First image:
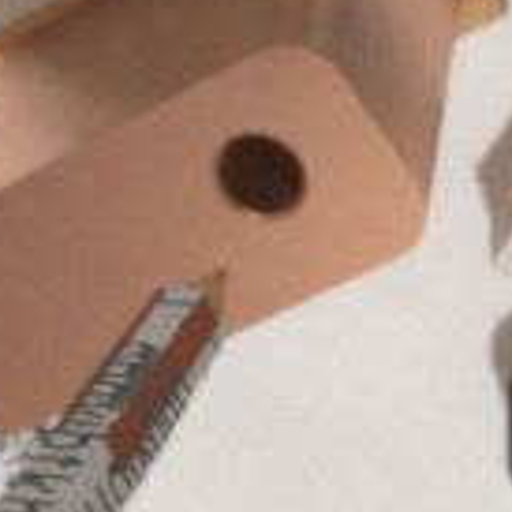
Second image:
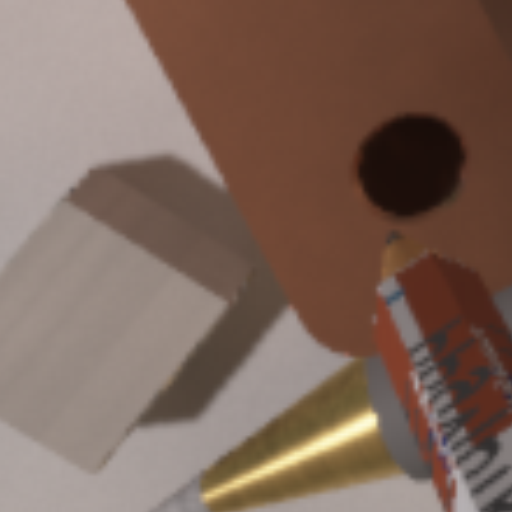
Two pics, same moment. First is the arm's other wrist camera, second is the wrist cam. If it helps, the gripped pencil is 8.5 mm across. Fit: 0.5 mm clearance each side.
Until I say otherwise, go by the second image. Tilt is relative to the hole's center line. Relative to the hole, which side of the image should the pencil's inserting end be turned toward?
Right
